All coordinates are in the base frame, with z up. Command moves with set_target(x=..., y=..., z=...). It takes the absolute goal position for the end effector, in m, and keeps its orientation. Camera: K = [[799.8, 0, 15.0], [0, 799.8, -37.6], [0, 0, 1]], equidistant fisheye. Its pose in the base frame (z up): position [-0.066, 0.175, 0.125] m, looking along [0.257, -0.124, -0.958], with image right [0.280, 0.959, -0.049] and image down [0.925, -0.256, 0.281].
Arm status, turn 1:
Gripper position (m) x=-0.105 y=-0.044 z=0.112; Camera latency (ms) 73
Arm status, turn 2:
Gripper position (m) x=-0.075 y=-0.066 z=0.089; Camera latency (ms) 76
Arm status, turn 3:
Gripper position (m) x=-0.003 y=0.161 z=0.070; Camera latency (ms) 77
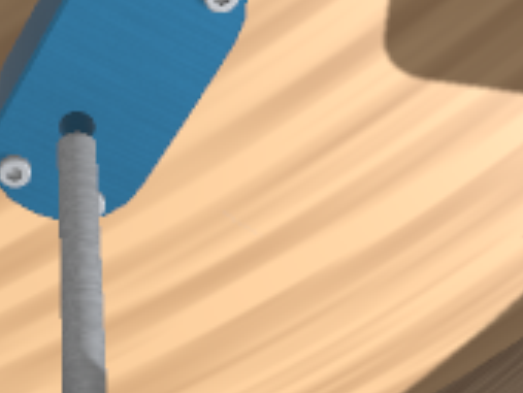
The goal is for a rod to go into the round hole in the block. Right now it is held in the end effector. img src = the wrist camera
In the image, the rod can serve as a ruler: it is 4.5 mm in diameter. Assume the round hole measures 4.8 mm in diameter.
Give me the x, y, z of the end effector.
x=-0.003 y=0.161 z=0.070
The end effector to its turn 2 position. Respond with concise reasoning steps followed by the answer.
Now at x=-0.003 y=0.161 z=0.070
Move by x=-0.072 y=-0.227 z=0.019
x: -0.003 - 0.072 = -0.075
y: 0.161 - 0.227 = -0.066
z: 0.070 + 0.019 = 0.089
Answer: set_target(x=-0.075, y=-0.066, z=0.089)
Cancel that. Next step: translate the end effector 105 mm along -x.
set_target(x=-0.108, y=0.161, z=0.070)
